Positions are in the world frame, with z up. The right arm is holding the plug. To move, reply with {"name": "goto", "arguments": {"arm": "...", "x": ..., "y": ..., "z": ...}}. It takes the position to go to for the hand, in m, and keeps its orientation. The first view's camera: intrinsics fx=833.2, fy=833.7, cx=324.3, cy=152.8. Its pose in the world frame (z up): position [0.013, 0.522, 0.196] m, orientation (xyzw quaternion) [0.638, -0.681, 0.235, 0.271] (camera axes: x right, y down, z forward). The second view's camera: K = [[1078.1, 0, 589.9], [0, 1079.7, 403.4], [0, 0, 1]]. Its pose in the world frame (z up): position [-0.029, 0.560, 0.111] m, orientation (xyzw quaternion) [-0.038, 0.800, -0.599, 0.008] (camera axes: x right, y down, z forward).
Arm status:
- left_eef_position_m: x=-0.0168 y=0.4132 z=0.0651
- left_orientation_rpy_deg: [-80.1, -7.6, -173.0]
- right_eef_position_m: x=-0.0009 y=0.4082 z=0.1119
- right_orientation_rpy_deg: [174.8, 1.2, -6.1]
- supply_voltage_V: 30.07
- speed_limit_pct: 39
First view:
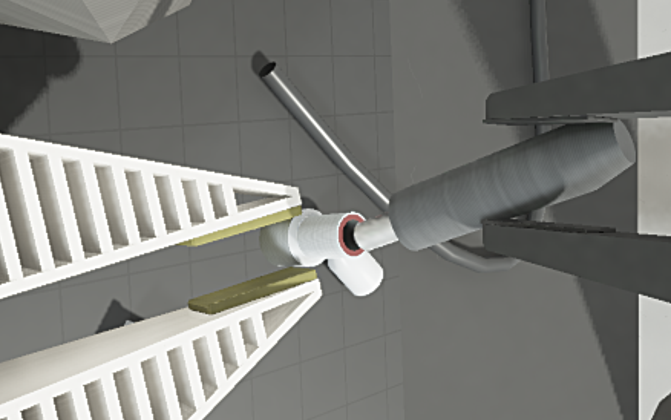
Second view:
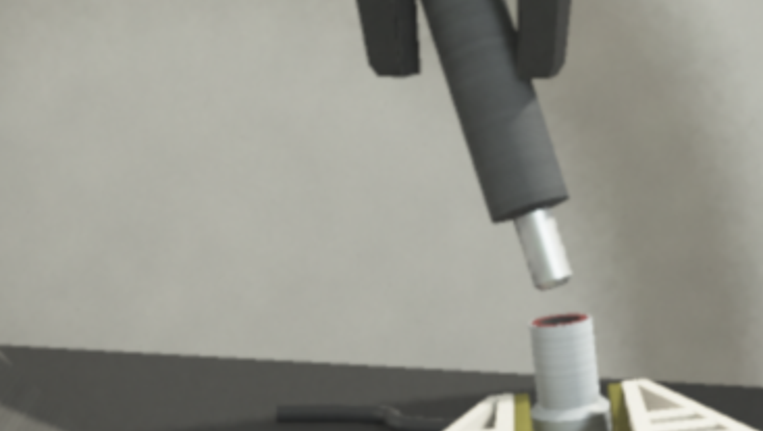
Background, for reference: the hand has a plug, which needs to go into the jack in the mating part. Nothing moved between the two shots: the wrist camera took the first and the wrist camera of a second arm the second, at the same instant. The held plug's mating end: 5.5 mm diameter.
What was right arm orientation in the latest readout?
[174.8, 1.2, -6.1]
